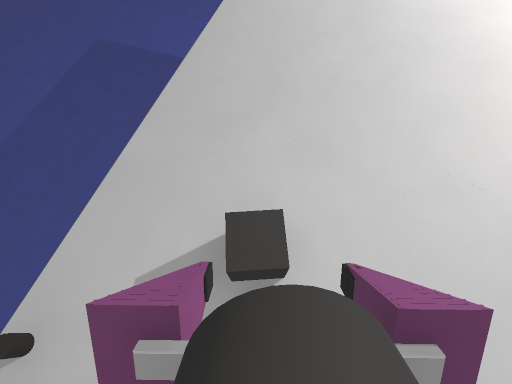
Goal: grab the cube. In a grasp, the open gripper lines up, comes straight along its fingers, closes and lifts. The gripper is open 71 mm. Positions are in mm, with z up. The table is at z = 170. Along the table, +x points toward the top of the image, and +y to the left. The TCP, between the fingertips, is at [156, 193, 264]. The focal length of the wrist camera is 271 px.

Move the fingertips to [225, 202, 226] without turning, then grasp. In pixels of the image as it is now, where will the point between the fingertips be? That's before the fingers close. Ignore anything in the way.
[259, 193]

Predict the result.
The fingers miss it, and close on air.
